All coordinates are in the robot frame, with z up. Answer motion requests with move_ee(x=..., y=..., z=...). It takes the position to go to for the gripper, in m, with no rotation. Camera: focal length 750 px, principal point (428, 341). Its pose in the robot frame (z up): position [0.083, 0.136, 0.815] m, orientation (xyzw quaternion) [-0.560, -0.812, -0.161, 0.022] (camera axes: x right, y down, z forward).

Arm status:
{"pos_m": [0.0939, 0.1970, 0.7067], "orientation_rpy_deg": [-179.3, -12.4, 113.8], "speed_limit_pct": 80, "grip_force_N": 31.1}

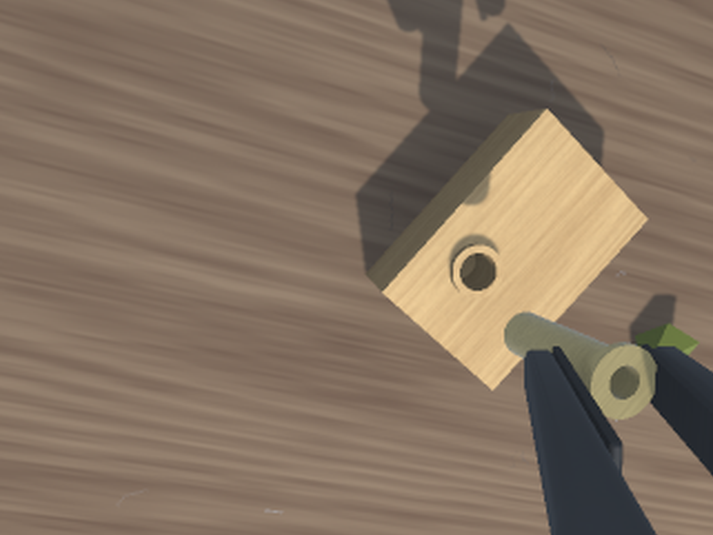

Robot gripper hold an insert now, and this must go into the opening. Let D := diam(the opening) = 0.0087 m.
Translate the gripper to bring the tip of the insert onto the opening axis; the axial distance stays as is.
move_ee(x=0.0873, y=0.1941, z=0.7067)
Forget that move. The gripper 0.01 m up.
move_ee(x=0.0939, y=0.1970, z=0.7167)
